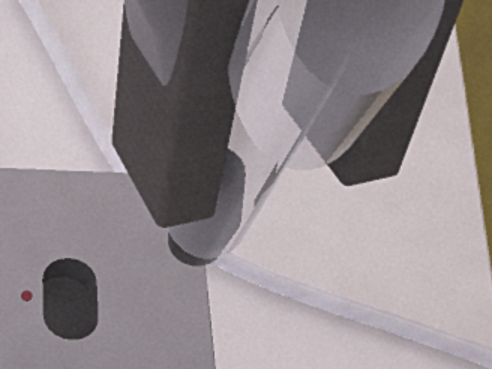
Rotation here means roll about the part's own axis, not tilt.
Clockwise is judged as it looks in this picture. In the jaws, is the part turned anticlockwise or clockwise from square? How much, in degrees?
Clockwise, 23.0°
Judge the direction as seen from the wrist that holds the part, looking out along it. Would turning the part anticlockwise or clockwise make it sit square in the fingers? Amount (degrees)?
Anticlockwise, 23.0°
